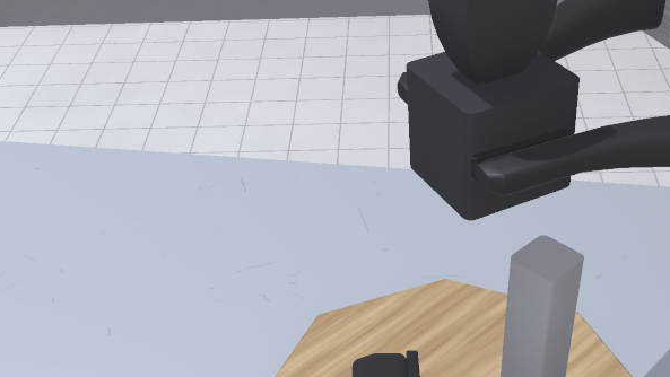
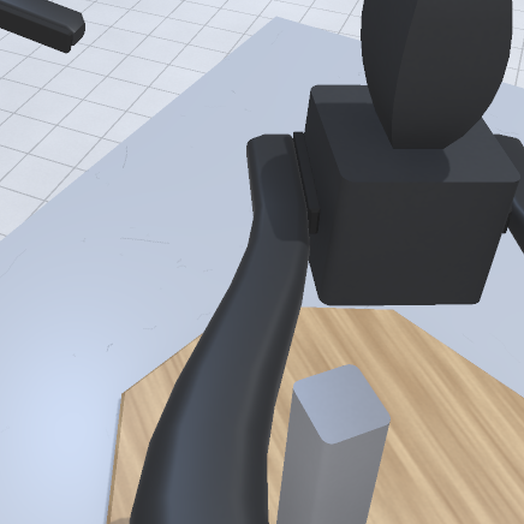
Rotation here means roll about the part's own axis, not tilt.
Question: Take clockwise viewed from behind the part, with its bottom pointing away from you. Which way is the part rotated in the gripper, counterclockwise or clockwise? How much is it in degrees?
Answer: 3 degrees counterclockwise
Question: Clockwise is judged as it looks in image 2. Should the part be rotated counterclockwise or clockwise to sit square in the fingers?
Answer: Clockwise
